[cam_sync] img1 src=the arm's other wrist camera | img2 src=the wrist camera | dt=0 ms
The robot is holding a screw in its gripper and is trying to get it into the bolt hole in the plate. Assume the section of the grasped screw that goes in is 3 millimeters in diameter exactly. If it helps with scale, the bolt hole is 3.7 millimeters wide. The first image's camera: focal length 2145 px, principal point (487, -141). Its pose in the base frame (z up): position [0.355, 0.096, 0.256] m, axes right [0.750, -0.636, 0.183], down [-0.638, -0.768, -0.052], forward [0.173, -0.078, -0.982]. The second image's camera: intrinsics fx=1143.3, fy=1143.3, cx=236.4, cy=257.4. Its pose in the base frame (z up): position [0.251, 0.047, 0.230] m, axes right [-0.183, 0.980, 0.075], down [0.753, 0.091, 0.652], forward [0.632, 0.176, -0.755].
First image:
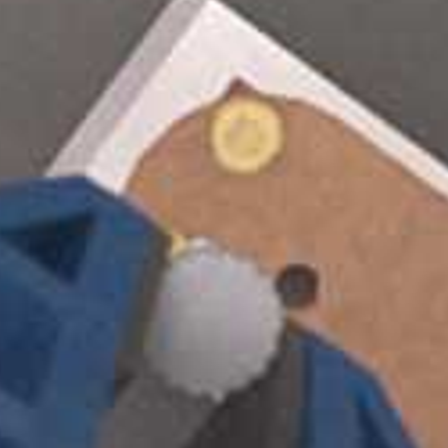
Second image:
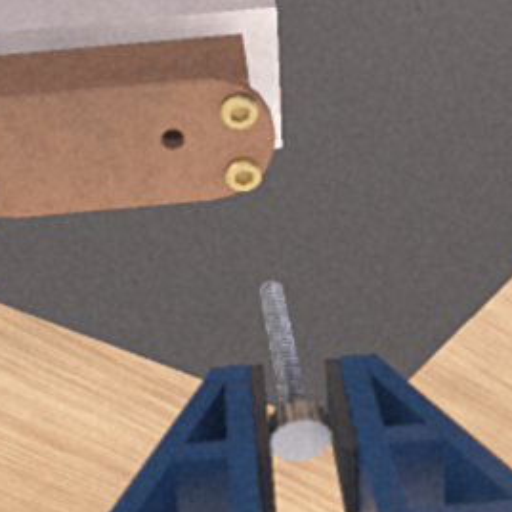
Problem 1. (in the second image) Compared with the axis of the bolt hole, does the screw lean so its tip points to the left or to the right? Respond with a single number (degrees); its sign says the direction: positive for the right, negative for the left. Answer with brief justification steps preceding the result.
Tip at (270, 288)
20 mm back along its center line: (293, 402)
If it were straight, that would be at (287, 402)
The difference has a component of 6.0 px to the right
At about 8.48 px/mm, that's 6.0 / 8.48 = 0.7 mm
Its back end leans asin(0.7 / 20) = 2° that way, so its tip points to the left
Answer: -2
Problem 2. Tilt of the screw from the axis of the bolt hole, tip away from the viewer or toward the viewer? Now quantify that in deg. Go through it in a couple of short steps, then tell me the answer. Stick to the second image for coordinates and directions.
If it were straight, the screw would be seen about 43° from end-on
It's seen about 43° from end-on
Its back end leans 43 - 43 = 0°
Answer: 0 degrees
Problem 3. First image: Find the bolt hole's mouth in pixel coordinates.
(296, 287)
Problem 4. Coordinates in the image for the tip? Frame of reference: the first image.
(199, 264)
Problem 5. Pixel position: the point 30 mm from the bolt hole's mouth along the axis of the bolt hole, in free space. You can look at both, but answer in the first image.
(340, 353)
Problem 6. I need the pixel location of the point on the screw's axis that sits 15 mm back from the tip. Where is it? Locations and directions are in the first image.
(205, 295)
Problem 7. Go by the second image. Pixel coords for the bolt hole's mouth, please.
(172, 139)
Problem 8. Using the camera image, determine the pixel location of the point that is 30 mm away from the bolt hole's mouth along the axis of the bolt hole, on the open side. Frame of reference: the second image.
(180, 267)
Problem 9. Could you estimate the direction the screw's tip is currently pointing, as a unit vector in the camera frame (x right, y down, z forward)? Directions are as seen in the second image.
[-0.11, -0.65, 0.75]
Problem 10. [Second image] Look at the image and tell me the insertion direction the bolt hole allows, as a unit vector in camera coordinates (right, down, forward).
[-0.08, -0.65, 0.75]
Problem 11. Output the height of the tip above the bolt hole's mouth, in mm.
36.0
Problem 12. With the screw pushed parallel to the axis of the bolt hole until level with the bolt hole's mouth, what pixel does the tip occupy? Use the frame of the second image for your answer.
(248, 132)
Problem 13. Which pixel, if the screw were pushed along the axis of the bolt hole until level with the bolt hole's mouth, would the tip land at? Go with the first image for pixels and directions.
(176, 203)
